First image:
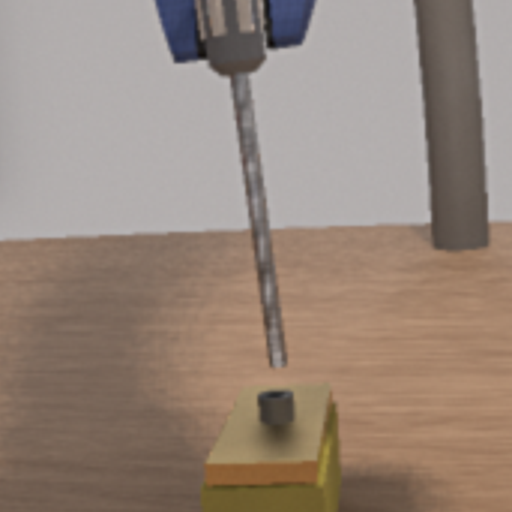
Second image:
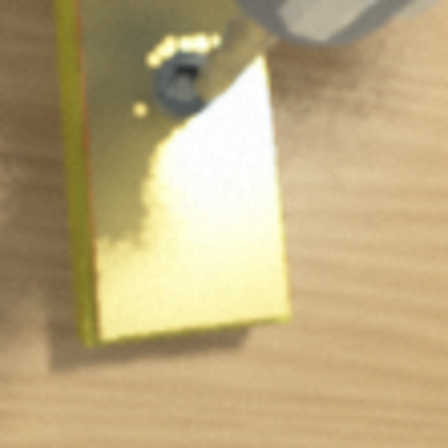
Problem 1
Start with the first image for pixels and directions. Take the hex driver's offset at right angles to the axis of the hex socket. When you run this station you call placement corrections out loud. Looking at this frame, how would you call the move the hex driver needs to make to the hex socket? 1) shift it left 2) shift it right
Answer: 1
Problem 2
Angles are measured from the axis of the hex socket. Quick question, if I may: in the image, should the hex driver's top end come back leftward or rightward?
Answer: It should come back 3.5° rightward.
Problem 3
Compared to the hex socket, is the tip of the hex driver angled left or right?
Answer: Right.
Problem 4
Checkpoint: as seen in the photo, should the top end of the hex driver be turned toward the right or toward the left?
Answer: right
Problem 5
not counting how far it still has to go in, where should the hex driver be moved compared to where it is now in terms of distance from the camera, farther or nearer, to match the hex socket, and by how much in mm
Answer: farther, 1.7 mm
